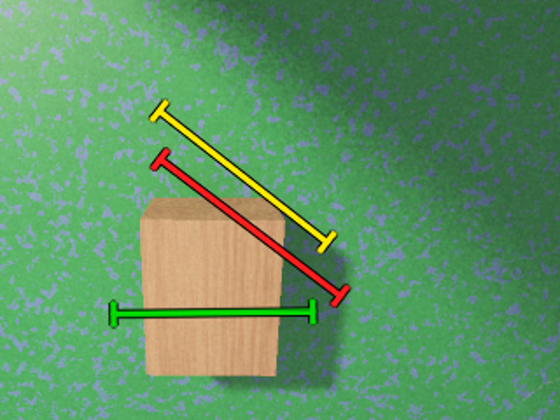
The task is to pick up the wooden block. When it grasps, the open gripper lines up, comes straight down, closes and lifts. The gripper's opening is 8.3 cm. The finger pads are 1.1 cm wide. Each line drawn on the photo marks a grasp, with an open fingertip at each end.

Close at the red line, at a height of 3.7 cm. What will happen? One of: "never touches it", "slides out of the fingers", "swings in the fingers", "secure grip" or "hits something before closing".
slides out of the fingers
